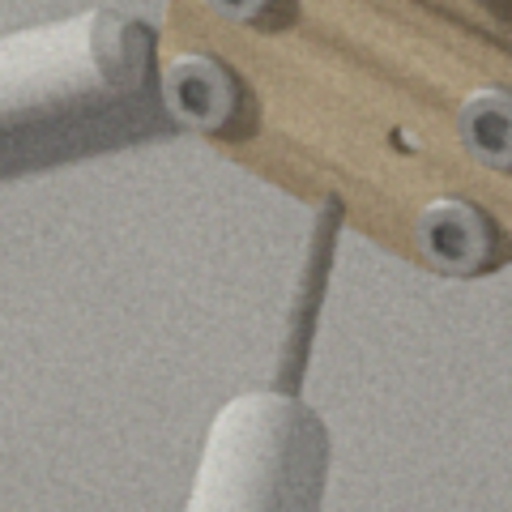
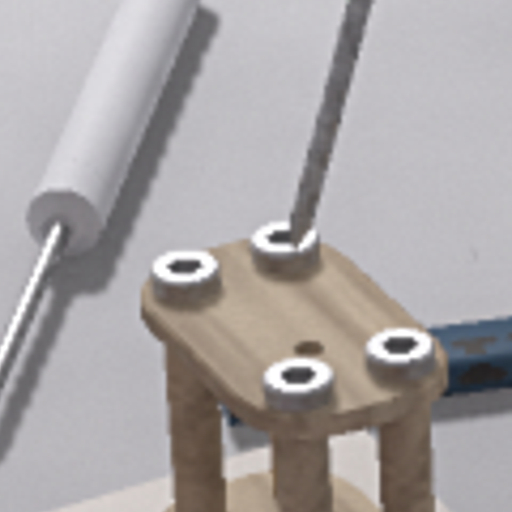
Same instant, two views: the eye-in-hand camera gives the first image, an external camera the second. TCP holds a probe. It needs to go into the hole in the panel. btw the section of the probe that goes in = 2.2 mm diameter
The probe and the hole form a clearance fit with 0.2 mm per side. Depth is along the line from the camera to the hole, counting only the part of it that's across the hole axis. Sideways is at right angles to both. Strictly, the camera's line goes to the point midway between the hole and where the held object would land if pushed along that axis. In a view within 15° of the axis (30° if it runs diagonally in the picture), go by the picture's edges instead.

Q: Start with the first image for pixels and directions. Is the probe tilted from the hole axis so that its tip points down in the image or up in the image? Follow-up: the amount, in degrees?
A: Up, 14 degrees
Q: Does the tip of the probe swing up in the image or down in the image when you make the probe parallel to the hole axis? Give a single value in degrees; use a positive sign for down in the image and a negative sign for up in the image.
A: +14
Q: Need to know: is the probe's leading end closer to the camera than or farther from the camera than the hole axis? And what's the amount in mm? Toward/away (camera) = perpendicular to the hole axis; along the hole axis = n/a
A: Farther, 0.9 mm
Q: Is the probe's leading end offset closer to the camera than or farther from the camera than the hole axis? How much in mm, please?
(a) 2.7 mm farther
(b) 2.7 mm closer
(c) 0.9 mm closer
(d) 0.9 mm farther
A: d
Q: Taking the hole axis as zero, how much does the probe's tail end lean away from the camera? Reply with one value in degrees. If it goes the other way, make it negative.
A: -14
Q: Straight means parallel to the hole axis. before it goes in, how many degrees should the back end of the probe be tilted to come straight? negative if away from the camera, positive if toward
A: -14°
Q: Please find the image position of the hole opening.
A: [404, 143]
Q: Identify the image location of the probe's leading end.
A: [335, 191]
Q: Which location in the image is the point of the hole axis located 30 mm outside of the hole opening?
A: [225, 294]
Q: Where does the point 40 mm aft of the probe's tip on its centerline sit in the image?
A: [269, 451]
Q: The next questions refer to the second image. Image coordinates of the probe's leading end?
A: [293, 250]
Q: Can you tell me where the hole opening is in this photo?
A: [308, 349]
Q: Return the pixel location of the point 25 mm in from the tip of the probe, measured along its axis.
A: [346, 51]
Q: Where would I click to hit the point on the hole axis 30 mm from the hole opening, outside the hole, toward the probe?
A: [292, 61]
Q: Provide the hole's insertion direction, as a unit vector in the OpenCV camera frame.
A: [0.01, 0.88, 0.47]
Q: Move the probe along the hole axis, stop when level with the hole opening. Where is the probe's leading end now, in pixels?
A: [299, 346]
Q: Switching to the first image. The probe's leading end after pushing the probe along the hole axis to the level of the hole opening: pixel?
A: [392, 144]
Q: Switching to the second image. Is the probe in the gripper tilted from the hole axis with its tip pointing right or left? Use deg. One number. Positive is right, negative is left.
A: -13
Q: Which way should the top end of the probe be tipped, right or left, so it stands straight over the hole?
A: It should be tipped left.
